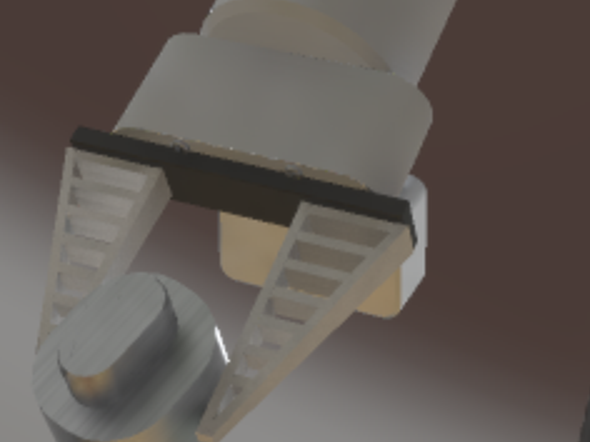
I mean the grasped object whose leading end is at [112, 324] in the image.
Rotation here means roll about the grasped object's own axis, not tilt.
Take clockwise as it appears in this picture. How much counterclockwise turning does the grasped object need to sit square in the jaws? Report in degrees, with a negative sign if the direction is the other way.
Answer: +17
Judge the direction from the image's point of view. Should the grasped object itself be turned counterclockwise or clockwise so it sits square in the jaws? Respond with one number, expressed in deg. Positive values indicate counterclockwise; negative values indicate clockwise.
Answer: +17
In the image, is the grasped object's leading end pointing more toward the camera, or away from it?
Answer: toward
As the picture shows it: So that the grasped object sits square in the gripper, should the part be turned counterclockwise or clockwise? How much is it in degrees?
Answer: counterclockwise, 17 degrees
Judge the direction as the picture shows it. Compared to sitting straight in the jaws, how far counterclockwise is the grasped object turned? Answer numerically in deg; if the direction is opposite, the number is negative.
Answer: -17
